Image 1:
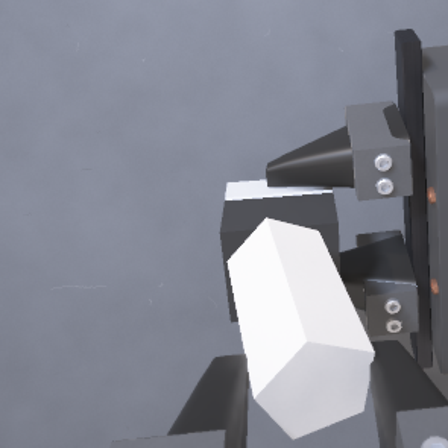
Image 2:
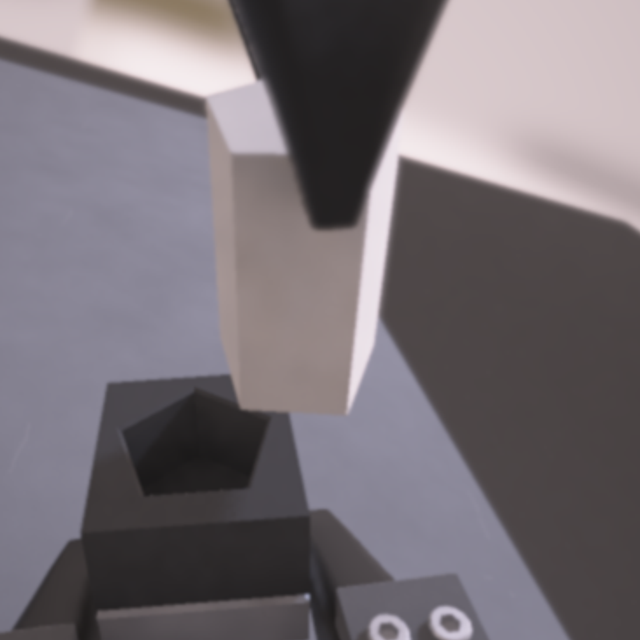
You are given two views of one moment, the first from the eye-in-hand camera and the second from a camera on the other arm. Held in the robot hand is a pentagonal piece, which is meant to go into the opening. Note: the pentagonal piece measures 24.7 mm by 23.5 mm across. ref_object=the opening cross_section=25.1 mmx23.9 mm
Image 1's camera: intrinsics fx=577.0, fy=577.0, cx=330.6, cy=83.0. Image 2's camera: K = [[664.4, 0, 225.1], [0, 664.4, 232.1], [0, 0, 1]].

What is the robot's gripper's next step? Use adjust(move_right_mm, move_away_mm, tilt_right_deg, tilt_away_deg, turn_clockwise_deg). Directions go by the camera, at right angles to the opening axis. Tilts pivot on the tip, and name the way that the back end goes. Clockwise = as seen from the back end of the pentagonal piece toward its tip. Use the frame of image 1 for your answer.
adjust(1.7, 16.8, -11, 1, -10)
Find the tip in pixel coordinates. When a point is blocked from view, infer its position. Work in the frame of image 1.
(277, 258)
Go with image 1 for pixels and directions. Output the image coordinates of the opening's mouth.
(283, 274)
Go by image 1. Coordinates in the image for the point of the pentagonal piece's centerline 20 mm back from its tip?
(293, 310)
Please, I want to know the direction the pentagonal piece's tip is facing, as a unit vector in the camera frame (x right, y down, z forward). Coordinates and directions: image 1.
[-0.28, -0.33, 0.90]
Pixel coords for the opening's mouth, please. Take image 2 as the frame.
(194, 439)
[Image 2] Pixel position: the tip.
(295, 358)
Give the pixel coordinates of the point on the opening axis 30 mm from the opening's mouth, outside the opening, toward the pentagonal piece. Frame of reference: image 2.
(180, 280)
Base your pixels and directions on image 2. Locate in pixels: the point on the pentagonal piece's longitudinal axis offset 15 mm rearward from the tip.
(297, 286)
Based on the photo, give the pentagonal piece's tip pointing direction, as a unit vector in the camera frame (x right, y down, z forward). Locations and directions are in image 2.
[0.04, 0.81, 0.59]
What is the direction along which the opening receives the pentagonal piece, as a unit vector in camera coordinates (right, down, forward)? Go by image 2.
[0.05, 0.91, 0.42]
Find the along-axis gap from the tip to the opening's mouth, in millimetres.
14.2 mm
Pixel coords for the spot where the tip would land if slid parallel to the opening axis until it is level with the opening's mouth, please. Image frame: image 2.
(295, 429)
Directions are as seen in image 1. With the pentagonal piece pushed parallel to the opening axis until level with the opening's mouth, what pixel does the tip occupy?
(277, 226)
